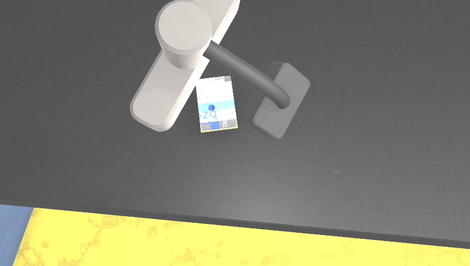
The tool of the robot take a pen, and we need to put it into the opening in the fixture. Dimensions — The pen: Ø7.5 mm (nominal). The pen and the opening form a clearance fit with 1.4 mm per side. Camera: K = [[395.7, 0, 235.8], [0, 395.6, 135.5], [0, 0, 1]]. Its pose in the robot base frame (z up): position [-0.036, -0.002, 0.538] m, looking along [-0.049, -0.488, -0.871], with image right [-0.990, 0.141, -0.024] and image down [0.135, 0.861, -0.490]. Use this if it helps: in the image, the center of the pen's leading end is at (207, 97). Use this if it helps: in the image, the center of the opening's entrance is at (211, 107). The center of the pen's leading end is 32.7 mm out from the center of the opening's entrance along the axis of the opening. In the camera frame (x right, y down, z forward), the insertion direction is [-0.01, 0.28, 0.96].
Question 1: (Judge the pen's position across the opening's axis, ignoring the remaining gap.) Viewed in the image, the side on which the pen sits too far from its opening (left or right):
Left
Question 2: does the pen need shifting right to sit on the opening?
yes
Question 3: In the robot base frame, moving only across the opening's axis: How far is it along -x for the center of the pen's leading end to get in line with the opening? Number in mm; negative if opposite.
2.8
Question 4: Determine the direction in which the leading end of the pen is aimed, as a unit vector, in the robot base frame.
[-0.12, -0.35, -0.93]
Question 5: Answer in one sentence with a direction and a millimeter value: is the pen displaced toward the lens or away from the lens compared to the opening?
It is displaced 4.0 mm away from the lens.
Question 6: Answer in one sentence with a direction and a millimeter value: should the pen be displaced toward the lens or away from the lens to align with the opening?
It should be displaced 4.0 mm toward the lens.
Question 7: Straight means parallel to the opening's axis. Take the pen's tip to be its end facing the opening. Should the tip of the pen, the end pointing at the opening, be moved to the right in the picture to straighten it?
No
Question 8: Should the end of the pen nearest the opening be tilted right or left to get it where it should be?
left
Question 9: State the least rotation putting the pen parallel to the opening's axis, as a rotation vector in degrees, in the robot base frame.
[8, -6, 1]
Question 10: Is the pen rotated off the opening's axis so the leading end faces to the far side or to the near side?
Far side
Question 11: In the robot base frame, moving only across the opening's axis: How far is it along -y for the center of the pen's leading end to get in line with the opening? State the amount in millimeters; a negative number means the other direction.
-3.8
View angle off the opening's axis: 21°
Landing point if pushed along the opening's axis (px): (209, 105)
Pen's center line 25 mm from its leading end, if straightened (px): (206, 90)
